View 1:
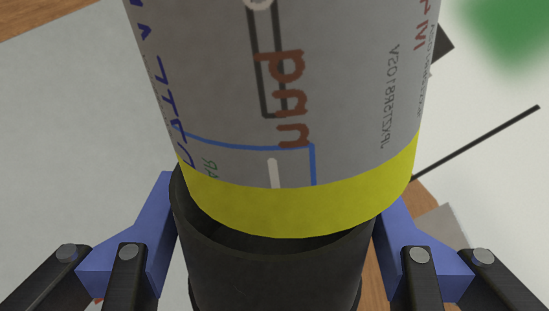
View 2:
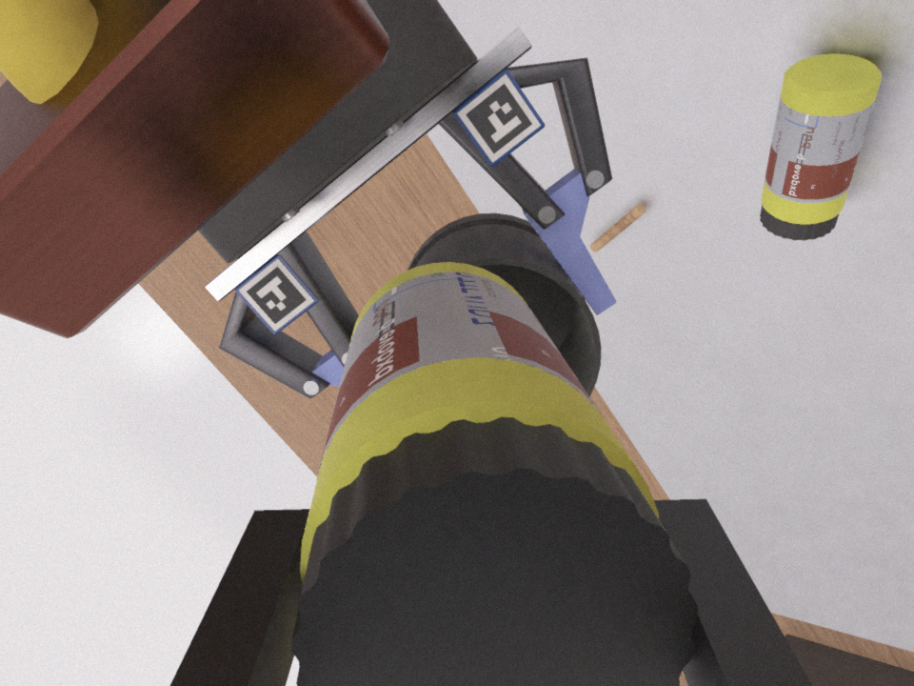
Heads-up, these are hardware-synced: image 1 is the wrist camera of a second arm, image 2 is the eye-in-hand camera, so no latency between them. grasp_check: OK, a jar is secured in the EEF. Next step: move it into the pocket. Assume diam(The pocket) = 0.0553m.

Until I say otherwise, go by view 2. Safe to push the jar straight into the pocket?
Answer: Not yet. Swing the jar's back end 5.1° left and 3.4° farther from the camera, pivoting on its leading end. Move the jar 13 mm right and 10 mm farther from the camera. Then guide it straight in.
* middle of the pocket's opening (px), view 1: (274, 174)
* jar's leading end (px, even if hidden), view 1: (296, 158)
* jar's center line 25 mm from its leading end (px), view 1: (285, 44)
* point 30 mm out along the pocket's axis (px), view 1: (274, 75)
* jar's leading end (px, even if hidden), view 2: (445, 353)
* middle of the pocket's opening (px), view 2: (496, 360)
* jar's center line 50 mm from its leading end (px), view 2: (462, 447)
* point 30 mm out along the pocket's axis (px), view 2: (501, 411)
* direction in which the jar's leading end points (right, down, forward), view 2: [-0.08, -0.32, 0.94]
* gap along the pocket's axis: 18 mm
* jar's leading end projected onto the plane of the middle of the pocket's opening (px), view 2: (447, 327)
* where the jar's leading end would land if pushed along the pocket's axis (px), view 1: (293, 216)

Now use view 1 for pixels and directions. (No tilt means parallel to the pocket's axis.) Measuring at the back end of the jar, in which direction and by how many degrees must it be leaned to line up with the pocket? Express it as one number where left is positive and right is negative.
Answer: -6.2°

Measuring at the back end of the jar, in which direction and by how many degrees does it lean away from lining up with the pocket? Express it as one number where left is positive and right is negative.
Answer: +6.2°
